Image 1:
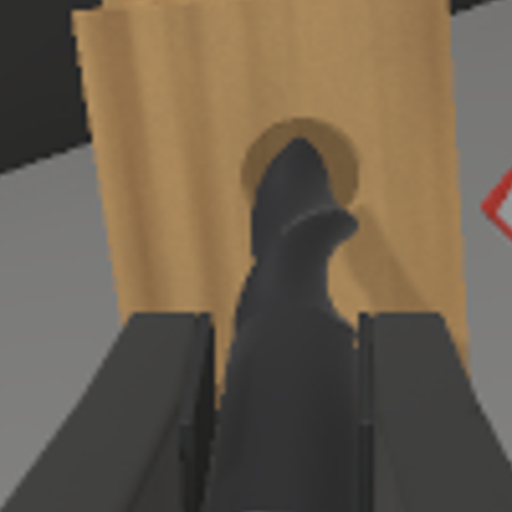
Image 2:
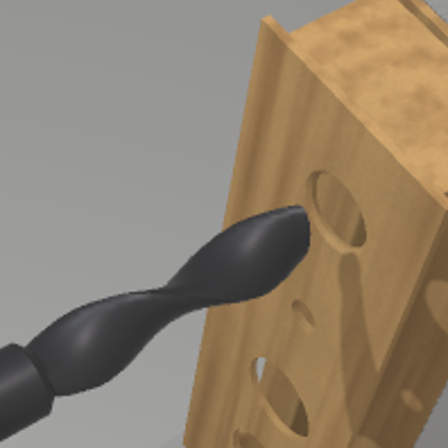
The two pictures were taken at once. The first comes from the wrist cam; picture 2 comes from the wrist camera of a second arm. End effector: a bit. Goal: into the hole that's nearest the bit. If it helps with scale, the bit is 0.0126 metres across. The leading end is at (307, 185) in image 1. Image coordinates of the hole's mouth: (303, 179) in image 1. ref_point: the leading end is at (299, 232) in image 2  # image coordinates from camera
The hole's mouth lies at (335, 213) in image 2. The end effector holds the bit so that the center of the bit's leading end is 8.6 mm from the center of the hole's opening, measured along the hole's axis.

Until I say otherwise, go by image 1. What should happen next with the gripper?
Move the bit 0.6 mm left and 2.1 mm farther from the camera. Then guide it straight in.
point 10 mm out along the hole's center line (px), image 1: (301, 205)
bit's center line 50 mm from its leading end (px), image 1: (294, 356)
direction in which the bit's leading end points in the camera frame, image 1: [0.00, -0.47, 0.88]
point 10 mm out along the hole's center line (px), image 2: (287, 239)
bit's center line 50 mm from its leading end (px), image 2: (40, 372)
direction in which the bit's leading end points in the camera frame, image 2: [0.84, -0.46, 0.28]
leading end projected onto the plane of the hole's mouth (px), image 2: (340, 210)
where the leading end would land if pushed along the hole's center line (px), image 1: (309, 163)

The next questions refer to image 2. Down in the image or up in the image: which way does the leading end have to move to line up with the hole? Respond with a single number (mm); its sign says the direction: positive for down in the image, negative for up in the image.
0.1

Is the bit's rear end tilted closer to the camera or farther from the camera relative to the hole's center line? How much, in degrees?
0 degrees
